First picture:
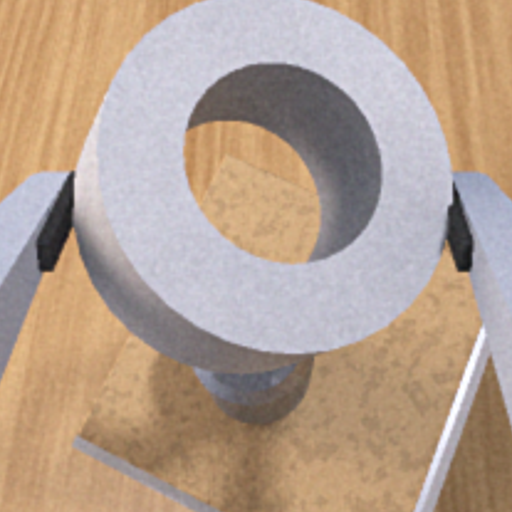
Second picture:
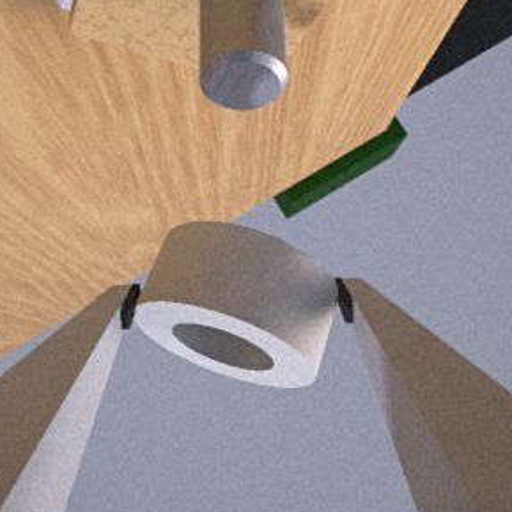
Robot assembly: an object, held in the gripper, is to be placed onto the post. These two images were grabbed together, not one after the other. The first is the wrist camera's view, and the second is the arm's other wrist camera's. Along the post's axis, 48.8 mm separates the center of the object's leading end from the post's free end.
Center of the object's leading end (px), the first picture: [236, 205]
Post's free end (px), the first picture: [250, 334]
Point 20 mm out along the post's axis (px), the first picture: [245, 311]
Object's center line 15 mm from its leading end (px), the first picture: [272, 171]
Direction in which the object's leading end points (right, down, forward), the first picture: [-0.34, 0.39, 0.86]
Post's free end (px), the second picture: [243, 87]
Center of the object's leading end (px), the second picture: [250, 271]
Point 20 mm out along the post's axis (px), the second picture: [245, 150]
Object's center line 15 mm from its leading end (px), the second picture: [229, 327]
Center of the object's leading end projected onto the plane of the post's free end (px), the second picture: [244, 107]
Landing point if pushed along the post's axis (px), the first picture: [250, 288]
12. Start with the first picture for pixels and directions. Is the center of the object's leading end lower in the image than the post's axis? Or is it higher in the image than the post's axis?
Higher
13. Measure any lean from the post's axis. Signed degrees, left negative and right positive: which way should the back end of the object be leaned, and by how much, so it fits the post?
-20°
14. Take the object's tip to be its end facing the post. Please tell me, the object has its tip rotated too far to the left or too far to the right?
Too far to the left.
